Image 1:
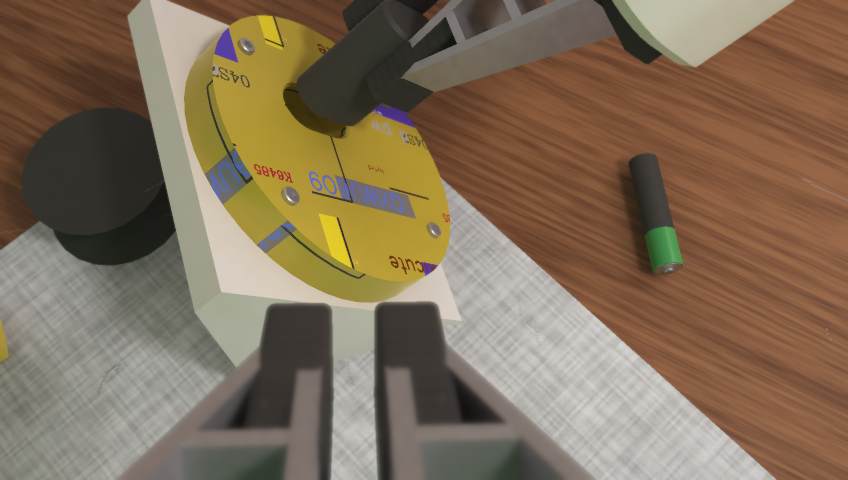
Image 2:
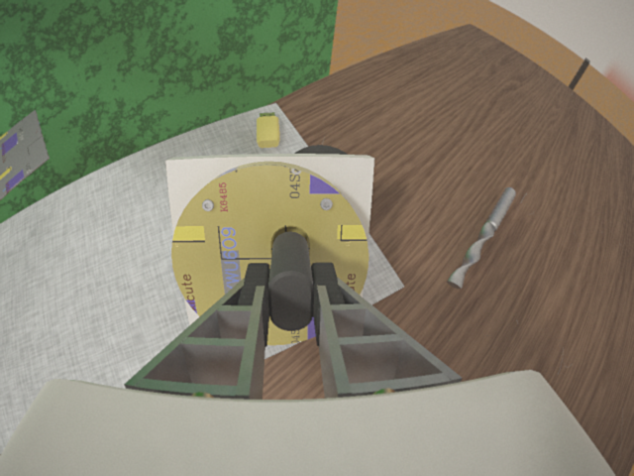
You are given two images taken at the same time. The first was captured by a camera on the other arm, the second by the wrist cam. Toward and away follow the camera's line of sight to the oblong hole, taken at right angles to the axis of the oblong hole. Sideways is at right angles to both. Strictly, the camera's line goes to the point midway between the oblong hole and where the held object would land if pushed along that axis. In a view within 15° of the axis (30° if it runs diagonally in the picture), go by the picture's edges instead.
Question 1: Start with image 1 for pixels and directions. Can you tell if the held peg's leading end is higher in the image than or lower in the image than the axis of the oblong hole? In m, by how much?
0.000 m

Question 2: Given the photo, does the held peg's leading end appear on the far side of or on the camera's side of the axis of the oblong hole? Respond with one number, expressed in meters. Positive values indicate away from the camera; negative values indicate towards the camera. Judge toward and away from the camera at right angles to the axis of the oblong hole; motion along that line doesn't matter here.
0.000

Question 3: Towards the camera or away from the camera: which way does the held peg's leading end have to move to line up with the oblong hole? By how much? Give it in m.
0.000 m
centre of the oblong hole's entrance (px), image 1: x=317, y=110
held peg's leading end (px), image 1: x=325, y=102
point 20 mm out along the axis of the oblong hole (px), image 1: x=359, y=74
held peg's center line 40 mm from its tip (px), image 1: x=416, y=25
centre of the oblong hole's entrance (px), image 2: x=290, y=253
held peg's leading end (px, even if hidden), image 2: x=290, y=256
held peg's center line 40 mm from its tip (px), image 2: x=291, y=304
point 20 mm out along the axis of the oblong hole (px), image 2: x=290, y=272
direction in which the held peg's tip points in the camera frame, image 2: [-0.08, -0.37, 0.93]
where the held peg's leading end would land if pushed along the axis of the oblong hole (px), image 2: x=290, y=253
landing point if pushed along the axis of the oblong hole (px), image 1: x=316, y=110
